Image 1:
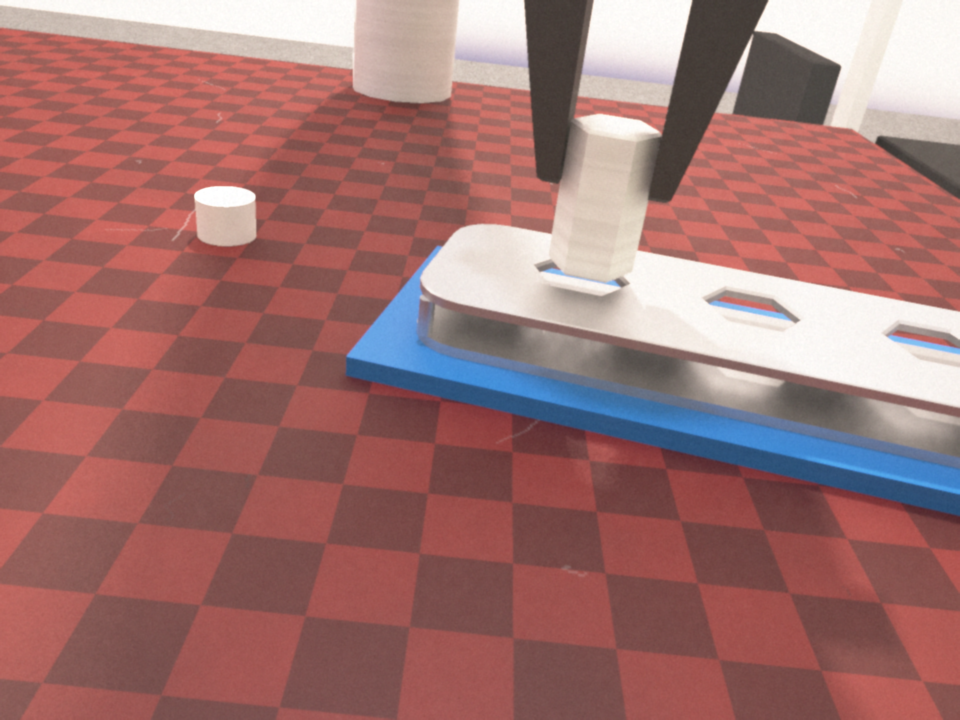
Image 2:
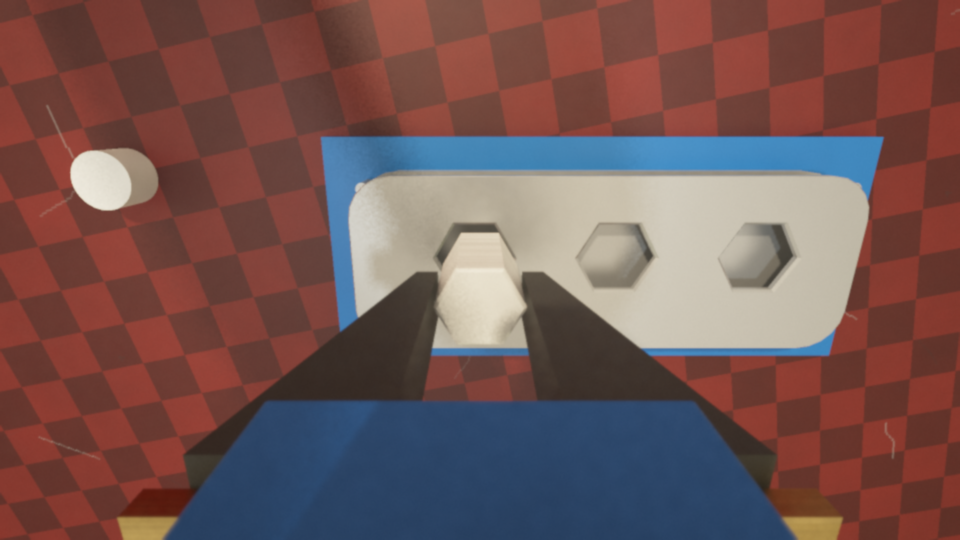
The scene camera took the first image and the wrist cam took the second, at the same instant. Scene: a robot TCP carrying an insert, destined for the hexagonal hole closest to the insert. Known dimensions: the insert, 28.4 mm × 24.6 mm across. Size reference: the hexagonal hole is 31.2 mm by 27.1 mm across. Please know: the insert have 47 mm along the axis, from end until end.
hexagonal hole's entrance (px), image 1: (581,274)
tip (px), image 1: (589,266)
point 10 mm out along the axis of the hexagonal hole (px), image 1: (586,246)
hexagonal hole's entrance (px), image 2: (474,258)
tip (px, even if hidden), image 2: (479,262)
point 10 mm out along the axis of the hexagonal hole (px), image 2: (474,265)
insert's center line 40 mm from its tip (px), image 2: (479,300)
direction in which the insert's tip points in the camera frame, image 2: [0.00, -0.31, 0.95]
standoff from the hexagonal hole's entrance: 3.6 mm
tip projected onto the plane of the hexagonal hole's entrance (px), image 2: (479,260)
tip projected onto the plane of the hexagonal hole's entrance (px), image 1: (587,276)
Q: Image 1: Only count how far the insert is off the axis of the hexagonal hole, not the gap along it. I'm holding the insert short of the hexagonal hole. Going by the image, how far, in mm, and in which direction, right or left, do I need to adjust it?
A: 2.1 mm, left
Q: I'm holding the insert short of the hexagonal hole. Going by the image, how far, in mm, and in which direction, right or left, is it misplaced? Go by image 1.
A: 2.1 mm, right
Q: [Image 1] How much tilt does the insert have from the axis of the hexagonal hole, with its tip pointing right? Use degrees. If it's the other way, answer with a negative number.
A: 0
